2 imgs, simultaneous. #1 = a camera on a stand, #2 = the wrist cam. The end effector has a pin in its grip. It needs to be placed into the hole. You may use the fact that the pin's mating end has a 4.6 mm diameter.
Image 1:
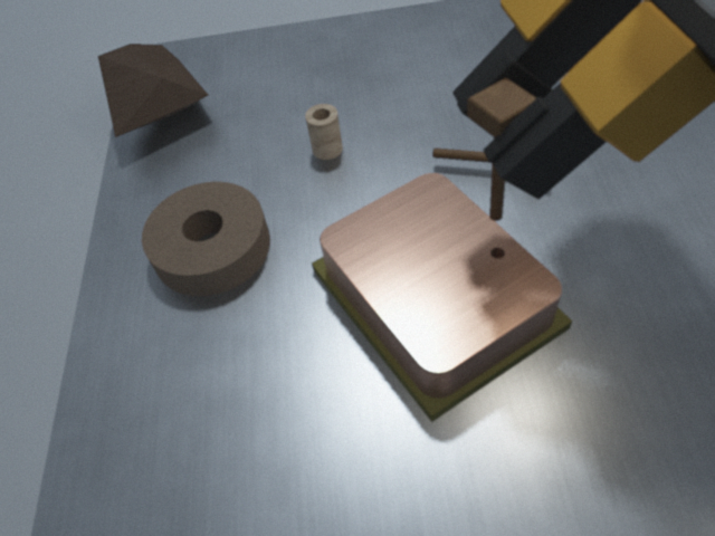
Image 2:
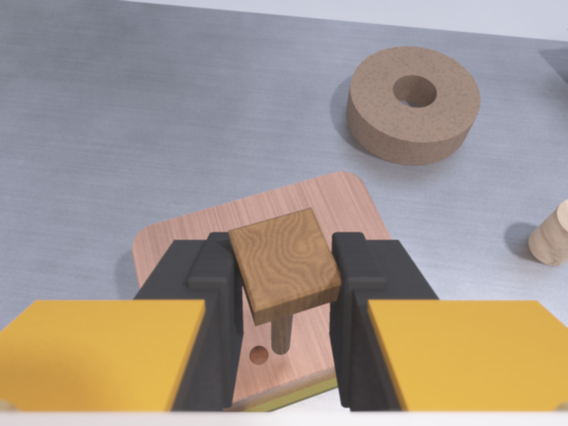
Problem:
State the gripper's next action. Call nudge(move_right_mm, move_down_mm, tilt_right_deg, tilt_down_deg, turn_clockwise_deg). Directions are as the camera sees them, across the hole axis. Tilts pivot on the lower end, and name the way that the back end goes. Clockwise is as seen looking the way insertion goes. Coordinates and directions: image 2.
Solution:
nudge(-6.0, -0.7, -1, 2, 0)
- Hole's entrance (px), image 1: (497, 253)
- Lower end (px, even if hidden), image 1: (495, 217)
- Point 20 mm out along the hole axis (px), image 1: (502, 215)
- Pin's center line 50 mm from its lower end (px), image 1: (503, 99)
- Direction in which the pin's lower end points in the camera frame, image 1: [0.13, 0.61, 0.78]
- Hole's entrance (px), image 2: (258, 355)
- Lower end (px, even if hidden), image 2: (280, 346)
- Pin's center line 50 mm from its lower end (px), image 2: (284, 255)
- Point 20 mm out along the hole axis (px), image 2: (254, 335)
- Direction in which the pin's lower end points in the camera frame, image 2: [-0.02, 0.52, 0.85]
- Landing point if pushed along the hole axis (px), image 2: (281, 357)
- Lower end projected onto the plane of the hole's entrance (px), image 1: (493, 240)
